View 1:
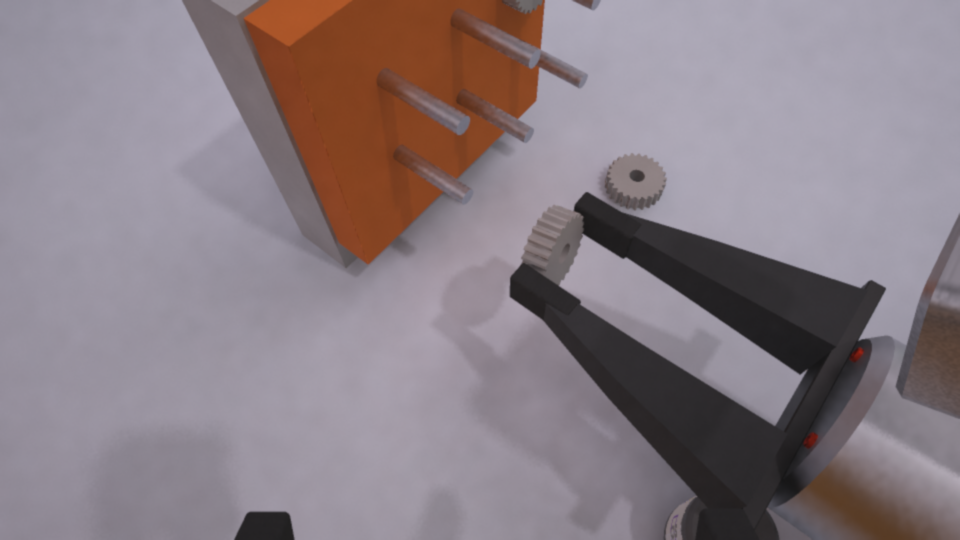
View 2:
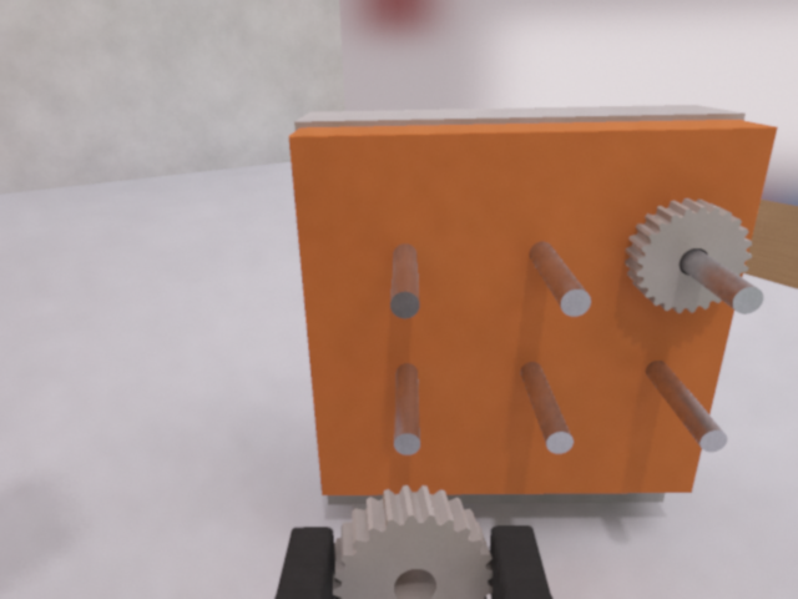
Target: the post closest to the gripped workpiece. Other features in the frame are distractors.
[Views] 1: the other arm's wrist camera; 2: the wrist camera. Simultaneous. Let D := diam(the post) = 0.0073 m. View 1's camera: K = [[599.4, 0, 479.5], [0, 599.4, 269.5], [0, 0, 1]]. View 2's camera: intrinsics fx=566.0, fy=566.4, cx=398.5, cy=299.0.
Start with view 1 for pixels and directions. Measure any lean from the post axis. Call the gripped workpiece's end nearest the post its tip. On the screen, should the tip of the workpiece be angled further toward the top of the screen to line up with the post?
Yes

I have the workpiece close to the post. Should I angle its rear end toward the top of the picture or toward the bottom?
Bottom

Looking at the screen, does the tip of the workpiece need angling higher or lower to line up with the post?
Higher

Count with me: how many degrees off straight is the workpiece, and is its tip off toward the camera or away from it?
5 degrees, away from the camera.

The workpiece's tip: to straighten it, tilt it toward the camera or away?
Toward, by 5°.
